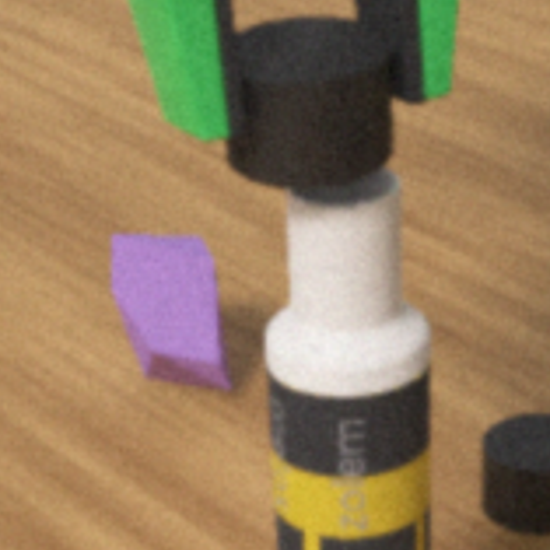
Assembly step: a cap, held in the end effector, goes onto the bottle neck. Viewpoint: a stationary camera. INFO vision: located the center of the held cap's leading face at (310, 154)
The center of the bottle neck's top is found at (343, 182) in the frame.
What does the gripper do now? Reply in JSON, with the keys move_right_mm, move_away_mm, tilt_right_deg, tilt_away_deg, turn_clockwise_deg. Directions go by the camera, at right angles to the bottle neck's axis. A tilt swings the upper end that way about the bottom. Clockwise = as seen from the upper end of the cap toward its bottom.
{"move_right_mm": 3.8, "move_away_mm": 1.9, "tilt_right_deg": 0, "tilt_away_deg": 2, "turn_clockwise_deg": 0}

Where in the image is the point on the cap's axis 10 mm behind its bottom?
(306, 69)

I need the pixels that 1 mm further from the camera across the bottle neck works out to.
3.3

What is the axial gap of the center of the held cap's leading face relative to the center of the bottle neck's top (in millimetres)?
4 mm

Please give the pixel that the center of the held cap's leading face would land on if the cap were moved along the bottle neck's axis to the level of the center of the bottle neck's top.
(311, 190)

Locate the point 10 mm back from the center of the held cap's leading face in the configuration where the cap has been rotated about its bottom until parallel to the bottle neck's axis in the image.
(306, 68)

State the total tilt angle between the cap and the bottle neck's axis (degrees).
2.4°
